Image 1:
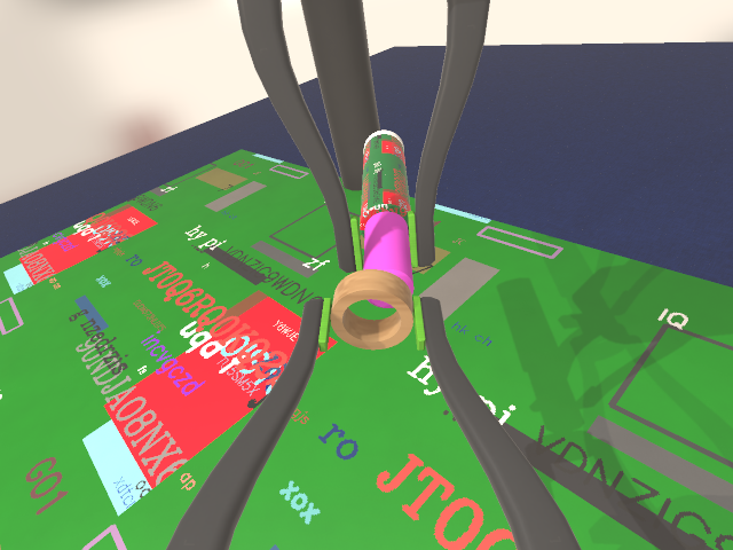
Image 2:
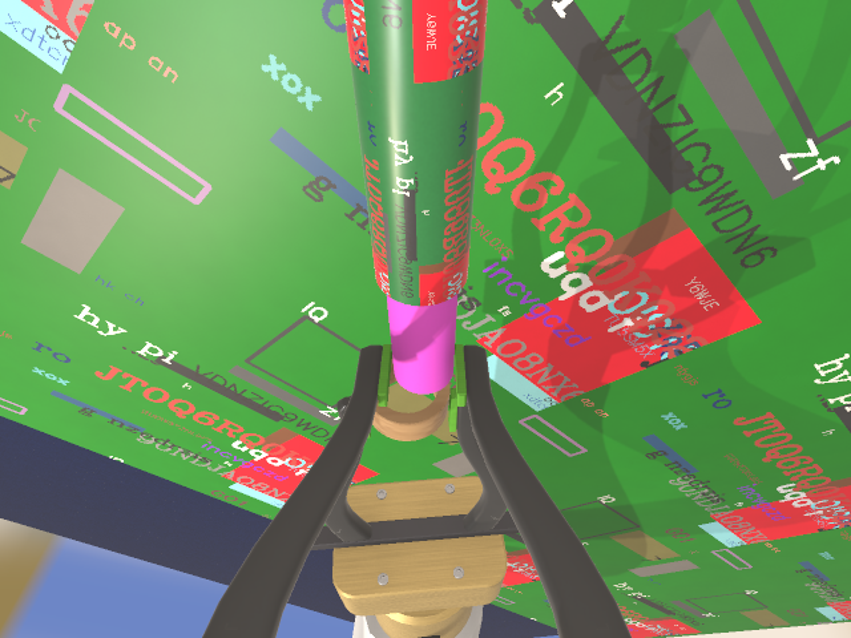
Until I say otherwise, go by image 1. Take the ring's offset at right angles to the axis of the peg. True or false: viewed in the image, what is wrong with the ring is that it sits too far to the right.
False

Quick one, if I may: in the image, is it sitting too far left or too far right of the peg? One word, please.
left

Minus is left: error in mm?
-5 mm

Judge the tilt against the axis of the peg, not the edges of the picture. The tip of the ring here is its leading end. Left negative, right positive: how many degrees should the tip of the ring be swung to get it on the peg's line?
-2°

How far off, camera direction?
1 mm too close to the camera.
